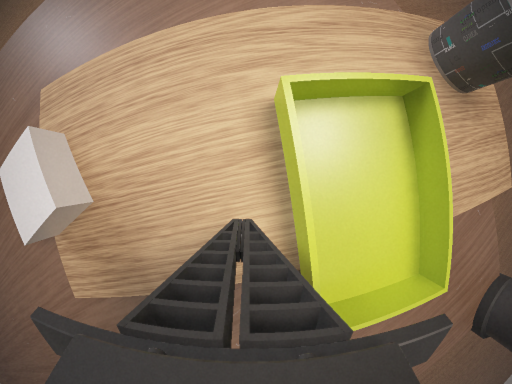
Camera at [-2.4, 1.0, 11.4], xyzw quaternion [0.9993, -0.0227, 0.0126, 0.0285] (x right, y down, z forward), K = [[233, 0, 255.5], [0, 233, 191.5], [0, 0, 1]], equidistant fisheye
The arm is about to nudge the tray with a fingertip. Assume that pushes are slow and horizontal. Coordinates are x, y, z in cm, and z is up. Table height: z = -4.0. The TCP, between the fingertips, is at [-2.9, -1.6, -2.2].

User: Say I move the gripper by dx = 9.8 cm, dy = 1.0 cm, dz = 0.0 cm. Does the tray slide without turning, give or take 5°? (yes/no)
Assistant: yes
